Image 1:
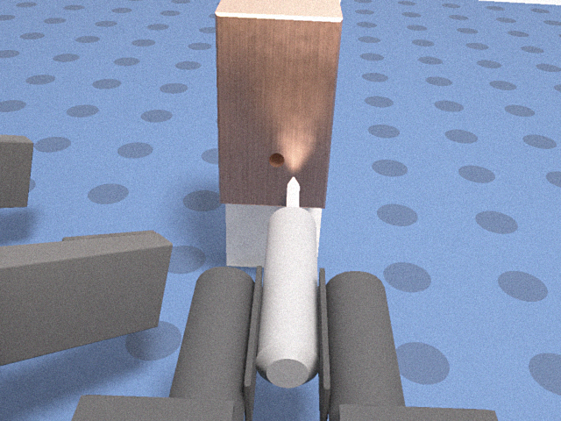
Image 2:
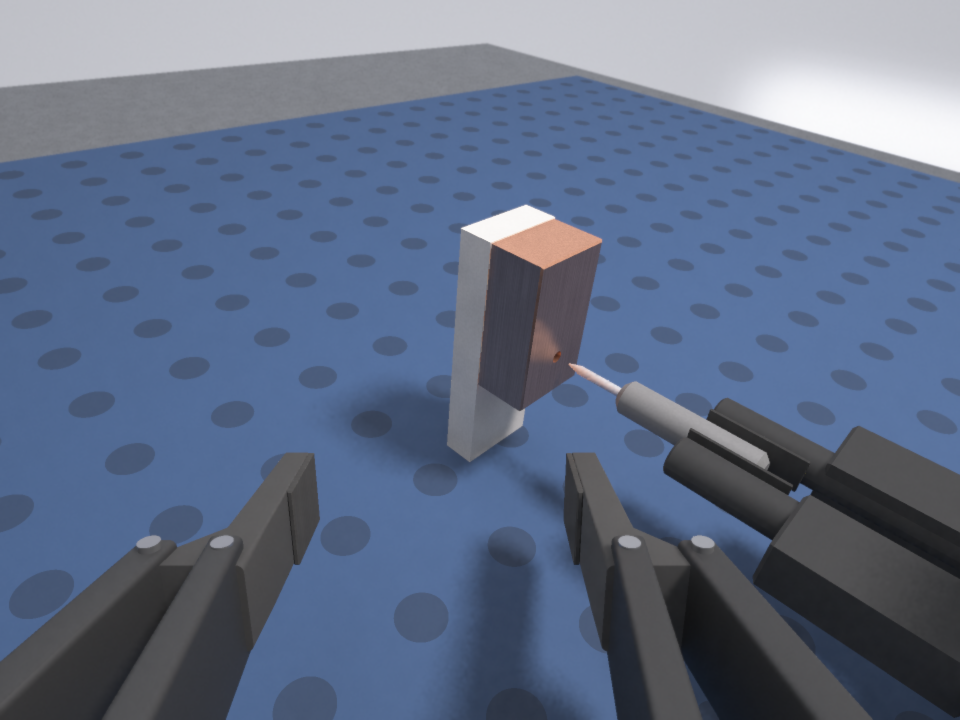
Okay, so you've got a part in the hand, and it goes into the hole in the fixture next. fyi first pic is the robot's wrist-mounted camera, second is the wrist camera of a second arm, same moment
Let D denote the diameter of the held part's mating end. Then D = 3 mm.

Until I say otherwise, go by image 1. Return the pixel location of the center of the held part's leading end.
[293, 177]
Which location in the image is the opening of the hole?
[276, 160]
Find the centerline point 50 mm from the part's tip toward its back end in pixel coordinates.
[289, 307]
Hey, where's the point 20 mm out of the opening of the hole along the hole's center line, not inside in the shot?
[273, 200]
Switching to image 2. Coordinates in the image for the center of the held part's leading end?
[568, 363]
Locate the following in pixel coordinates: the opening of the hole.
[557, 356]
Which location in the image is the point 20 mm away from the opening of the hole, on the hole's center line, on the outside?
[608, 386]
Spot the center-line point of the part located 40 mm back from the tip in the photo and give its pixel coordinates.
[677, 425]
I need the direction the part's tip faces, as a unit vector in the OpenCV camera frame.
[-0.72, -0.45, 0.52]
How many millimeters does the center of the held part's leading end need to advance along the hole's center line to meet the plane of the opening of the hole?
2.1 mm
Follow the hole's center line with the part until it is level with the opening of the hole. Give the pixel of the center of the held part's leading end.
[563, 361]
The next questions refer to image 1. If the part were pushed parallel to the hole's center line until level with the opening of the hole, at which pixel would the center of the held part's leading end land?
[293, 173]
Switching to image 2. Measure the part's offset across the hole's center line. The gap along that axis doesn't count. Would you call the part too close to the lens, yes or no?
No
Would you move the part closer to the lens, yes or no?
Yes
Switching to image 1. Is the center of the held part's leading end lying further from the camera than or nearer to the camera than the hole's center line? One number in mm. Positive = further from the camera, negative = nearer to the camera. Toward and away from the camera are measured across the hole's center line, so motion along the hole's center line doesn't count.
3.8
